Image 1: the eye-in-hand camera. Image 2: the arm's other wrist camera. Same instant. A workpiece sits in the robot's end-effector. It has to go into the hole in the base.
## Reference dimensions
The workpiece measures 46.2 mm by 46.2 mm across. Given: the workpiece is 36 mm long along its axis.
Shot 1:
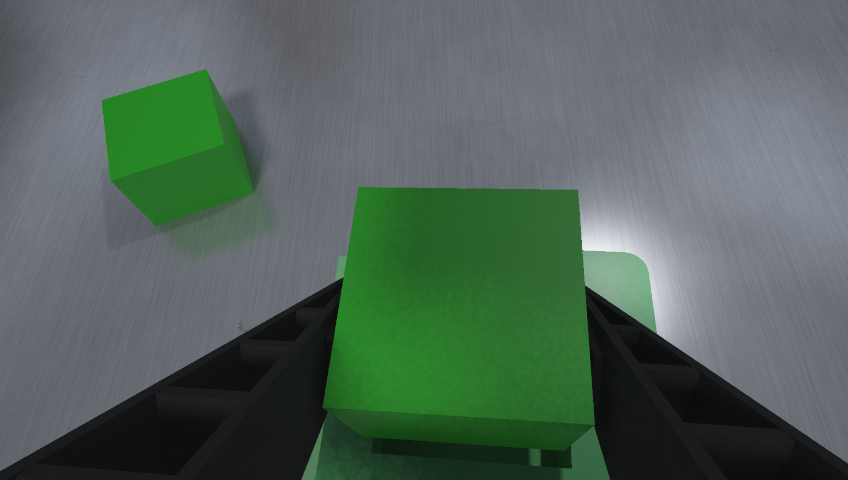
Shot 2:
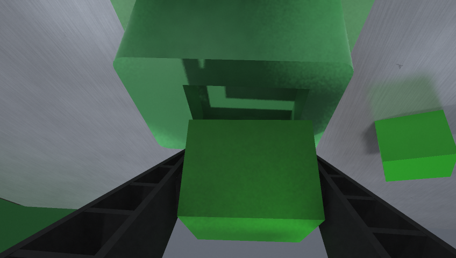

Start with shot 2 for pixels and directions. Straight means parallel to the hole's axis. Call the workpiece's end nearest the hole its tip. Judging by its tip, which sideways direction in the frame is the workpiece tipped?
Left
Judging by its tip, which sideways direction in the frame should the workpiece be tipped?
Right
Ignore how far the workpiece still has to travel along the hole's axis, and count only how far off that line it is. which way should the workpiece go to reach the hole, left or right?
left
